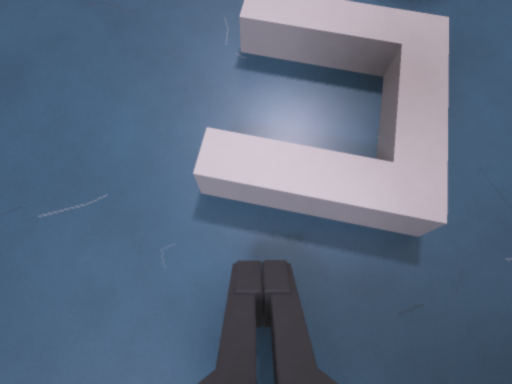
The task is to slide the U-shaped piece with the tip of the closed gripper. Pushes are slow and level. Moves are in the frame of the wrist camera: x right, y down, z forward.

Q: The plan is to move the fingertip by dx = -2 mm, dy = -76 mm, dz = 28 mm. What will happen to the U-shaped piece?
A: It slides, and turns clockwise by about 30° (seen from above).
